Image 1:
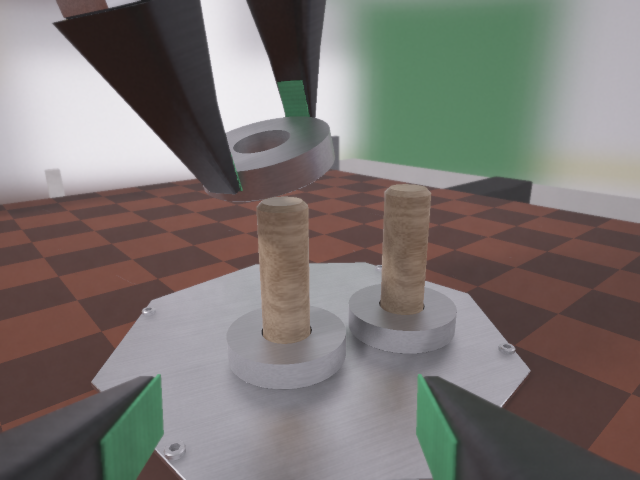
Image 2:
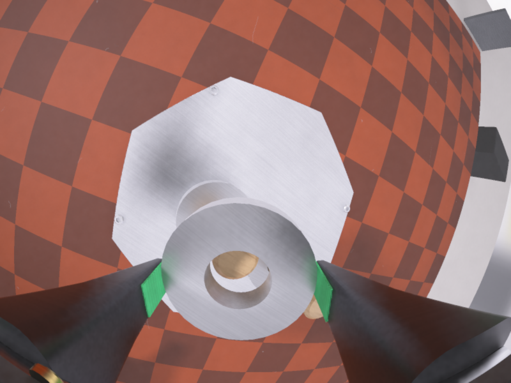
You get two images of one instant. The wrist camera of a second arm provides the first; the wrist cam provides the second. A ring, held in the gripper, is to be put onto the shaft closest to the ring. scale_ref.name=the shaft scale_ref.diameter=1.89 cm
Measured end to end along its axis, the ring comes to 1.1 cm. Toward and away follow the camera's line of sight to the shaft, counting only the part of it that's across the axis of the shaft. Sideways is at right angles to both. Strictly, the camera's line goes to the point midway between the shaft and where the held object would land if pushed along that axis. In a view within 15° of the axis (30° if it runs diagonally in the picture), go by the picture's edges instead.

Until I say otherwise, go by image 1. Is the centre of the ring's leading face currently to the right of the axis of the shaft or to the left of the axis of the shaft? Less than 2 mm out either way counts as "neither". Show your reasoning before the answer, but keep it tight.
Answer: Leading end at (269, 169), shaft at (282, 201)
Gap along the axis ≈ 11.7 mm
Pushed straight on, it lands at (270, 201)
Its miss has a component of 11.4 px to the left
Scale that way ≈ 2.76 px/mm
Offset = 11.4 / 2.76 = 4.1 mm
So: left

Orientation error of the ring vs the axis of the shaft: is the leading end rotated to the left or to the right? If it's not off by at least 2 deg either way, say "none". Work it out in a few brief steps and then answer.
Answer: Leading end at (269, 169)
10 mm back along its center line: (262, 142)
If it were straight, that would be at (268, 140)
The difference has a component of 5.9 px to the left
At about 2.9 px/mm, that's 5.9 / 2.9 = 2.0 mm
Its back end leans asin(2.0 / 10) = 12° that way, so its leading end points to the right
So: right

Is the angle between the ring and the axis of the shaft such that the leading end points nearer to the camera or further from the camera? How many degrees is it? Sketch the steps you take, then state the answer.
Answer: If it were straight, the ring would be seen about 81° from end-on
It's seen about 68° from end-on
Its back end leans 81 - 68 = 13° nearer to the camera, so its leading end points further from the camera
So: further, 13 deg
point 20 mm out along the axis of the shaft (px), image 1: (280, 145)
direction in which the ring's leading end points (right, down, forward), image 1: [0.19, 0.83, 0.53]
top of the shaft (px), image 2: (237, 261)
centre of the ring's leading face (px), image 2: (239, 266)
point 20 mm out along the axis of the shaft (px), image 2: (252, 287)
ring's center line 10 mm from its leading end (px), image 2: (237, 281)
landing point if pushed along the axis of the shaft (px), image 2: (232, 253)

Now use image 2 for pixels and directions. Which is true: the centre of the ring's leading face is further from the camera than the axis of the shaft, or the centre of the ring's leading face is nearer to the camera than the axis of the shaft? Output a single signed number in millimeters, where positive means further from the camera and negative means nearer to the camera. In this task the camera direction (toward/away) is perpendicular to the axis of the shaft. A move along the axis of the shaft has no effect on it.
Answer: -4.1
